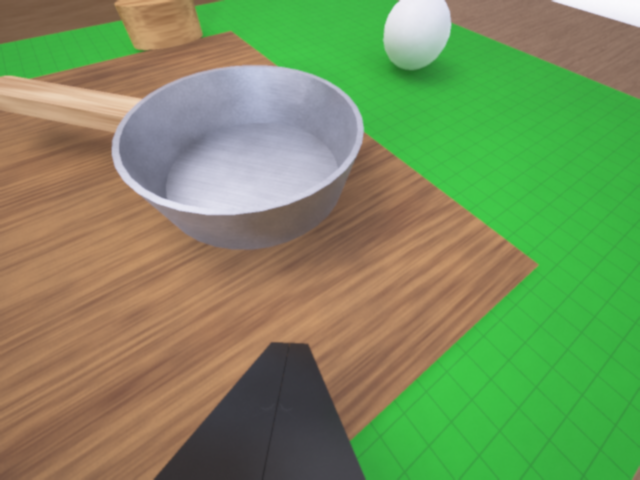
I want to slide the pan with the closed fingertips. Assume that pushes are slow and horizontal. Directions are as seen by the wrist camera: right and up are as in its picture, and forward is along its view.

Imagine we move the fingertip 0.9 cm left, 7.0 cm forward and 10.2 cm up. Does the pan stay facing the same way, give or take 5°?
No

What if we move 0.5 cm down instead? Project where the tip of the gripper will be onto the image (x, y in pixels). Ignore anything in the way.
[290, 361]

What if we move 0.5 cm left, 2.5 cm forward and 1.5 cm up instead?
[285, 294]

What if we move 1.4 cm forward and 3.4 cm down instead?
[293, 417]
